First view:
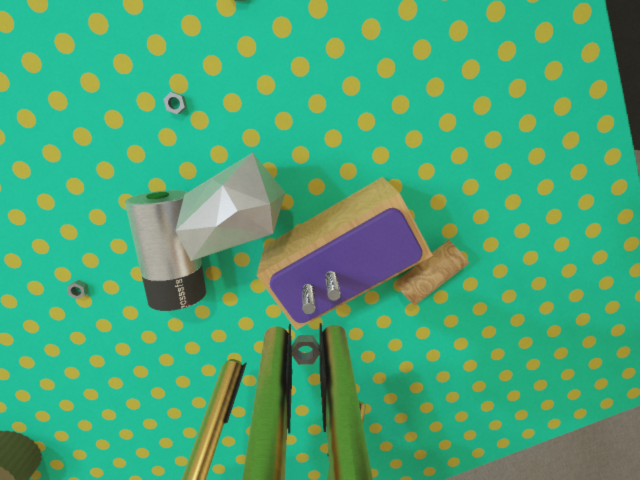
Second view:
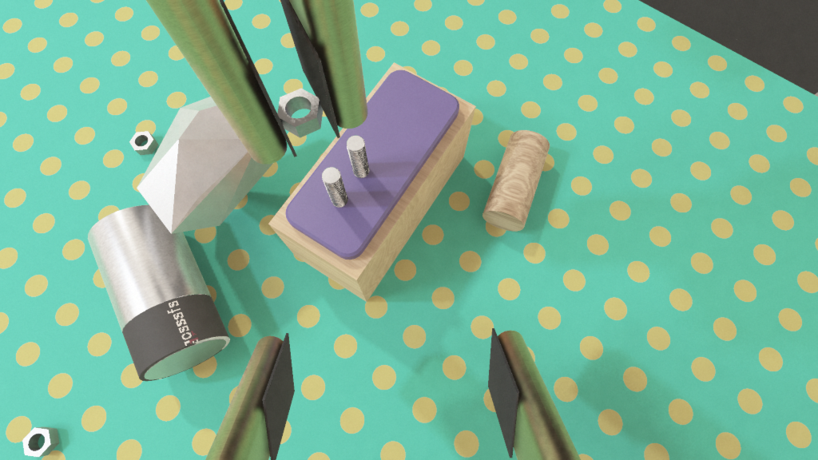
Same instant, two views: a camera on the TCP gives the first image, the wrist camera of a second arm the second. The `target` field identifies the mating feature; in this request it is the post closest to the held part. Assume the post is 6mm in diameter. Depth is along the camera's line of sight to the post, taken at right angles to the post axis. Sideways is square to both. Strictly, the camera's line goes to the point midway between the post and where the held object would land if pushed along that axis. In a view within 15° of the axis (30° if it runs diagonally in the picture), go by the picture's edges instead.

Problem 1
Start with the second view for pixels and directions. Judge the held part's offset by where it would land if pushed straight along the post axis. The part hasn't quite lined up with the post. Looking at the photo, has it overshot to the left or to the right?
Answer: It has overshot to the left.

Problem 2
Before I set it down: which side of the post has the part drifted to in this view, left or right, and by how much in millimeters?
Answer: Left, 1.9 millimeters

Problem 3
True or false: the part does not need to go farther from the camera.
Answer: True
